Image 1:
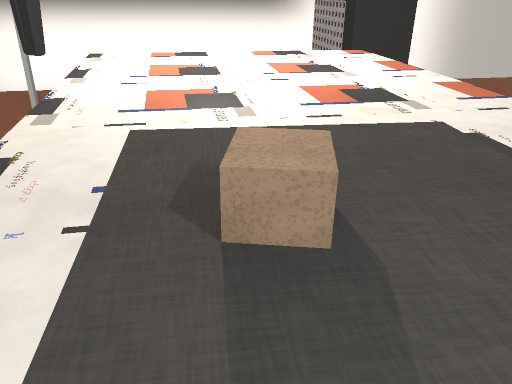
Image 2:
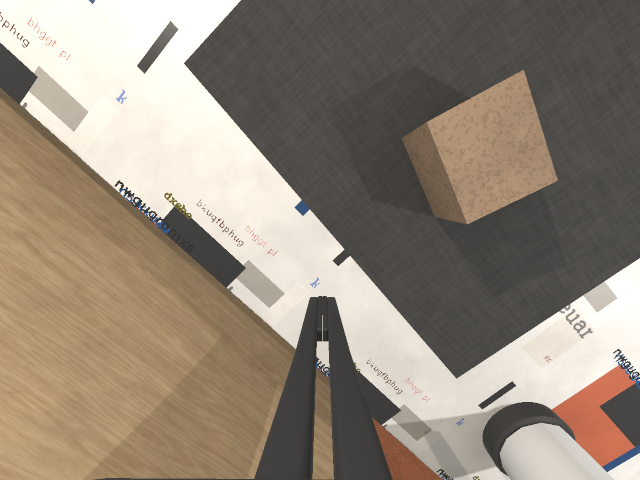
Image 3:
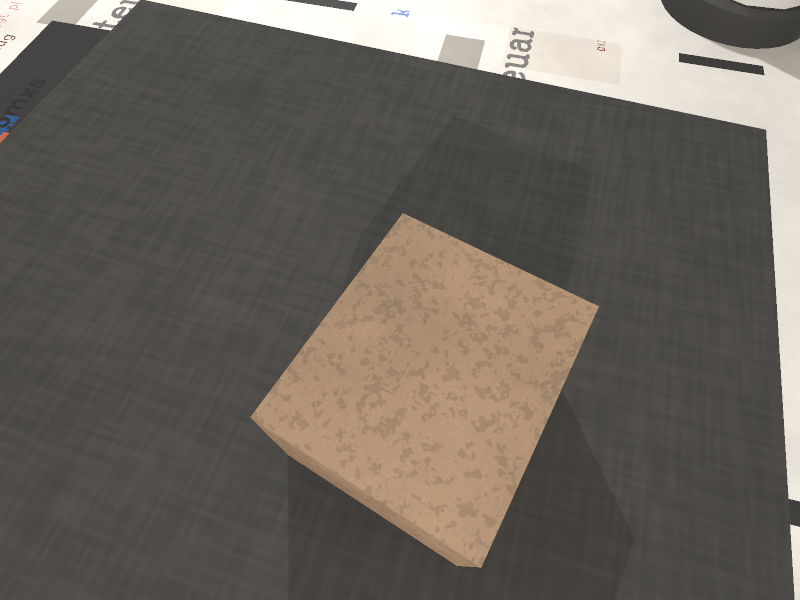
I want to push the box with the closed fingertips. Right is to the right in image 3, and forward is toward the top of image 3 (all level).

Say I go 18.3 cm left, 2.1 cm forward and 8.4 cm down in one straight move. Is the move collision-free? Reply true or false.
false
